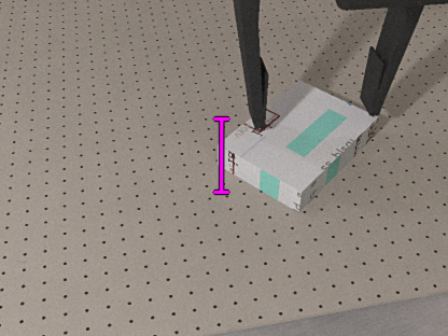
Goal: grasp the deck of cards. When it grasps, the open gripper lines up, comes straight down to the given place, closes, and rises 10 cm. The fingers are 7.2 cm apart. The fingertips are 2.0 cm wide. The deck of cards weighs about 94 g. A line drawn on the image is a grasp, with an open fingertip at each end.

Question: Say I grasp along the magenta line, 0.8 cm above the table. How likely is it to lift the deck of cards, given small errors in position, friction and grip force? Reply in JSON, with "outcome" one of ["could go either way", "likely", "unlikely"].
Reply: {"outcome": "unlikely"}
